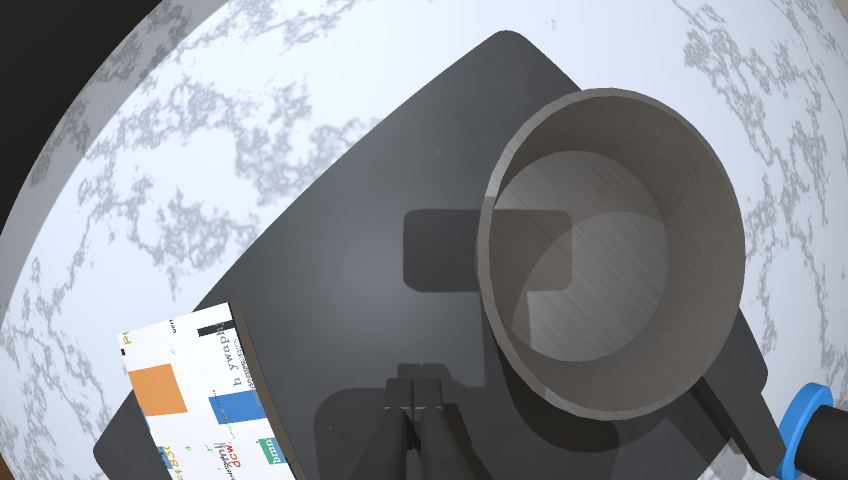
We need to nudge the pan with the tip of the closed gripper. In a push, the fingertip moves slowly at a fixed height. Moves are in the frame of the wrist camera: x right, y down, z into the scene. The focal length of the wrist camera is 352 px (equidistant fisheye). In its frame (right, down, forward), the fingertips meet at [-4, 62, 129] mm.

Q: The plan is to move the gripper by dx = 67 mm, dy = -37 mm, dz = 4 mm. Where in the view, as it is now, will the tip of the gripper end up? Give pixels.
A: [579, 303]

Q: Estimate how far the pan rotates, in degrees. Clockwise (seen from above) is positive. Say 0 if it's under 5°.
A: 0
